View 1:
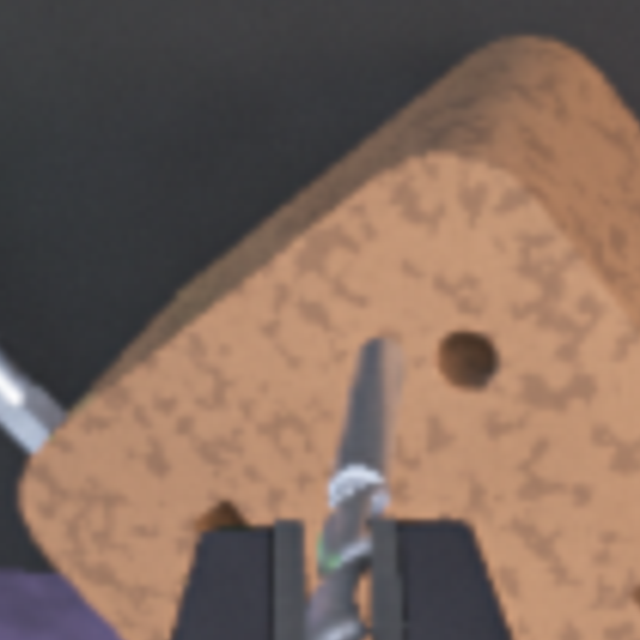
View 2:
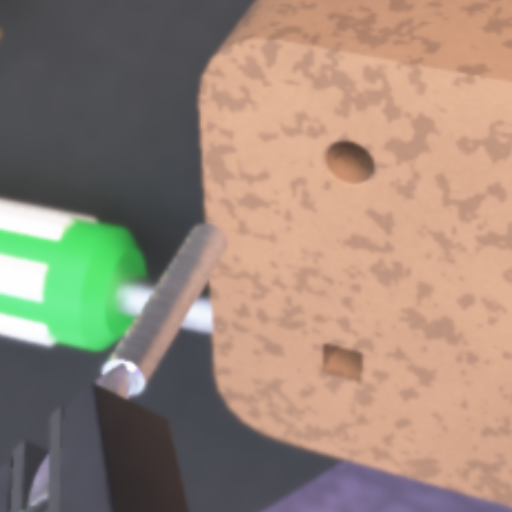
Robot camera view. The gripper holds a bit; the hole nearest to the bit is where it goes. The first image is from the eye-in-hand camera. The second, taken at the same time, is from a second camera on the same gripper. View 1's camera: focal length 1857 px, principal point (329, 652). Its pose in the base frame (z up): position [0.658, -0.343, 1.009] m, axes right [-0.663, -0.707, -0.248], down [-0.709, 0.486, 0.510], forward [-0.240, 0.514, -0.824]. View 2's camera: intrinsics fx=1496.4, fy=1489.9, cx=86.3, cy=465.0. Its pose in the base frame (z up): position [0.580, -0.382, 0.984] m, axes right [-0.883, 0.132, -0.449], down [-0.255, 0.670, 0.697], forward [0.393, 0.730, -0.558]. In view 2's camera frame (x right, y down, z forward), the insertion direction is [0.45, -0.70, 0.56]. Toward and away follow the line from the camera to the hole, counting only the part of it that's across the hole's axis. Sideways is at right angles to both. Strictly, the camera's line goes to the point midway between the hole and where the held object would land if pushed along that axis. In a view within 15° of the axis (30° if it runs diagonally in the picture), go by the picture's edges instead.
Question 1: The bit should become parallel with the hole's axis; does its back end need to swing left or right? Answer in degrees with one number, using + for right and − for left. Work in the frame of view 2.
-1
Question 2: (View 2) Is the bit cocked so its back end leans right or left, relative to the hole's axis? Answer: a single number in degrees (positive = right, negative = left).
1
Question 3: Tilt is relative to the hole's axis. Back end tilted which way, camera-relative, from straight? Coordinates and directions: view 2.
Toward the camera.
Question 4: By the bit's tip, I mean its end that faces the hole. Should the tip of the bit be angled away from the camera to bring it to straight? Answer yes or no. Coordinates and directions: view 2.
no
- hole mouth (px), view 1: (466, 361)
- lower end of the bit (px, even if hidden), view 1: (380, 360)
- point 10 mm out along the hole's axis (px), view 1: (444, 404)
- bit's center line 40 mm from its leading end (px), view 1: (341, 595)
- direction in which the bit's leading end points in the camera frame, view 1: [0.08, -0.50, 0.86]
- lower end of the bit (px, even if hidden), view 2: (210, 238)
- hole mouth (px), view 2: (348, 164)
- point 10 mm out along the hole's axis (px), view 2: (316, 217)
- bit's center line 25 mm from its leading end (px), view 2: (125, 374)
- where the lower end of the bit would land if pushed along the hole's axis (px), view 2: (280, 132)
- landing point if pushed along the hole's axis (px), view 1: (430, 277)
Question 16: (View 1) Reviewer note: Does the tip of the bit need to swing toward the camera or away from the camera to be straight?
The tip needs to swing 5° toward the camera.
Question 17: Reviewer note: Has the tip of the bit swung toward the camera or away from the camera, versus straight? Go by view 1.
The tip has swung 5° away from the camera.
